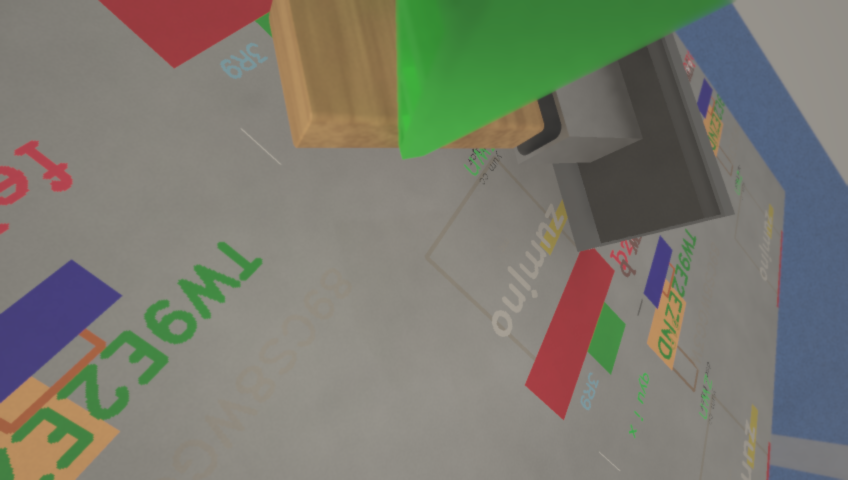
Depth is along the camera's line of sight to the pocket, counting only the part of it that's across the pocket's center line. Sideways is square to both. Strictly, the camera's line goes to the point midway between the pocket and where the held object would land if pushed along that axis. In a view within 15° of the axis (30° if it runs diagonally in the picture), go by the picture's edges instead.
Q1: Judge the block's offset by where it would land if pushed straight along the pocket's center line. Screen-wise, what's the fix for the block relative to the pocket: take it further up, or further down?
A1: Take it further down on the screen.

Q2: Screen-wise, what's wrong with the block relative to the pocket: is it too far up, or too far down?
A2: It's too far up on the screen.

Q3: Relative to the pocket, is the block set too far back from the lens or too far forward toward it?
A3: Too far forward toward the lens, 1.9 mm.

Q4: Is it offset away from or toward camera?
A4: Toward

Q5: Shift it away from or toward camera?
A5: Away
